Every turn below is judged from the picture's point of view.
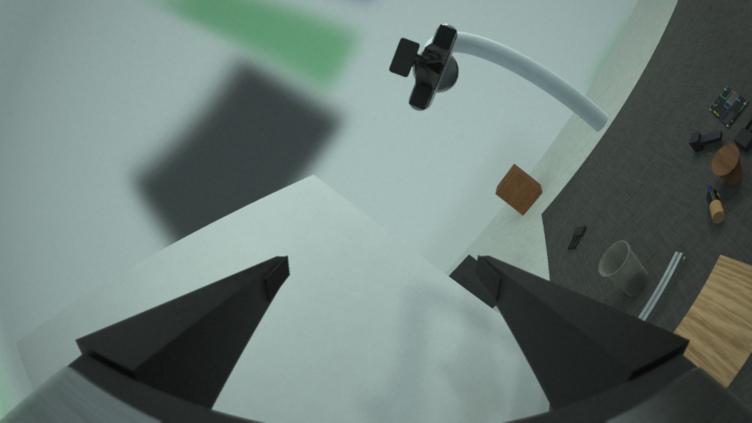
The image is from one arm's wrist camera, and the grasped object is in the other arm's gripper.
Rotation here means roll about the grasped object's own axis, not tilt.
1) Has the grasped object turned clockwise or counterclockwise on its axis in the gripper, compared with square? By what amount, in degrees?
counterclockwise, 29.9°
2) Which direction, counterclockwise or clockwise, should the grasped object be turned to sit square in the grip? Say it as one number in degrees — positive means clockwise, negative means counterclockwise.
+29.9
